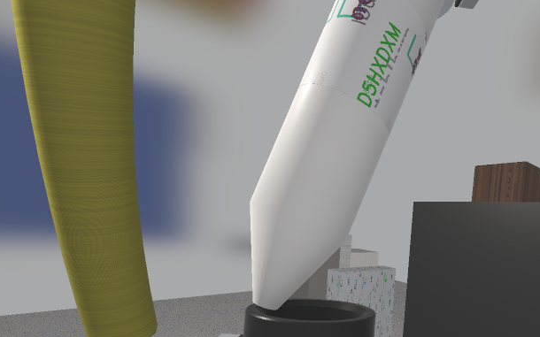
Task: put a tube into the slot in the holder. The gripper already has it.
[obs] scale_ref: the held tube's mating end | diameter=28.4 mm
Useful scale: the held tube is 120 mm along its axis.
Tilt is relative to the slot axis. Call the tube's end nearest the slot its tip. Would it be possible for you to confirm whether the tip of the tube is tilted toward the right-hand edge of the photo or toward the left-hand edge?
It is tilted toward the left-hand edge.
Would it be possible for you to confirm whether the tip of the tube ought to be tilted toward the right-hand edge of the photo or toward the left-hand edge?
It ought to be tilted toward the right-hand edge.
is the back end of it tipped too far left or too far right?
right
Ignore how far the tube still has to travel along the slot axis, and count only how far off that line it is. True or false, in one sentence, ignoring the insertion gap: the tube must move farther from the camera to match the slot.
True, it must move farther from the camera.
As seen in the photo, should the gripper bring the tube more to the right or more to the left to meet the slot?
It should bring it more to the right.
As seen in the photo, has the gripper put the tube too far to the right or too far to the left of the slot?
It has put it too far to the left.
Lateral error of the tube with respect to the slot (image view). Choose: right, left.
Left
